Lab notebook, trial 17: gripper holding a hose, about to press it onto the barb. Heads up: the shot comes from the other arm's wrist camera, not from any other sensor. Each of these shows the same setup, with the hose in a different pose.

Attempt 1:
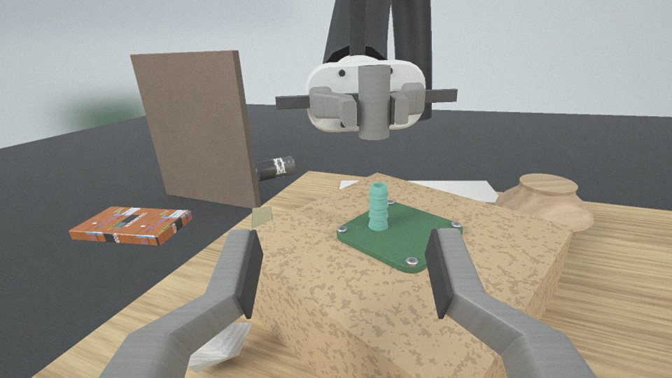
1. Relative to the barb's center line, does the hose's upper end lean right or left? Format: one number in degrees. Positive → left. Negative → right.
0
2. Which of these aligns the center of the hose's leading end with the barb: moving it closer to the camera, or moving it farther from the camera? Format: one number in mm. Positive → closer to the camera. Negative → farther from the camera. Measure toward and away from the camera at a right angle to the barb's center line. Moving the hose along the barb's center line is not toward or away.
12
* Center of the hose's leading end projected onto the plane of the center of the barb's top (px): (373, 178)

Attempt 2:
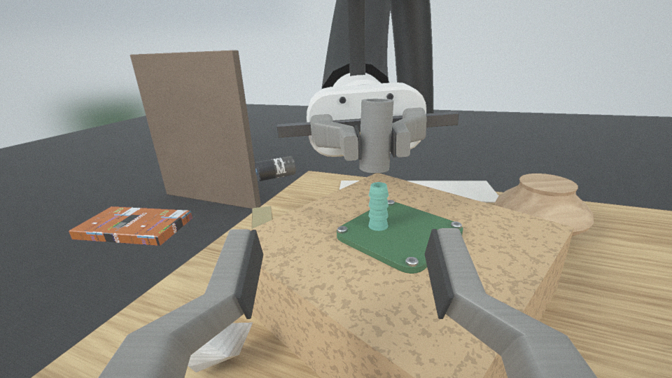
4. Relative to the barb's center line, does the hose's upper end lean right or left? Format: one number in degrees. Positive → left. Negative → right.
-2
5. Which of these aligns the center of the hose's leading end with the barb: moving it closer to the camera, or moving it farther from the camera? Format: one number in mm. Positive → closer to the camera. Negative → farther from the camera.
4
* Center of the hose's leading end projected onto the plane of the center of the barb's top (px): (374, 182)

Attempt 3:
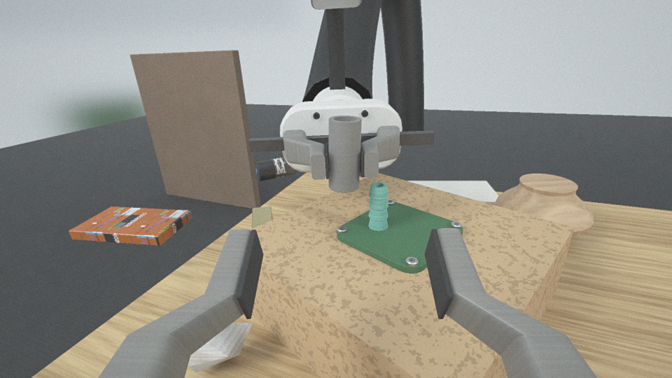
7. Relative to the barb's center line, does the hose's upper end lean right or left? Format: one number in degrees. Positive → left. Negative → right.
-3
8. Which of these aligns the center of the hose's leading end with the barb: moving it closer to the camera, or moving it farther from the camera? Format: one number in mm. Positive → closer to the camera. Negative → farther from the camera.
-5
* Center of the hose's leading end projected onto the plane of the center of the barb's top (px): (343, 188)
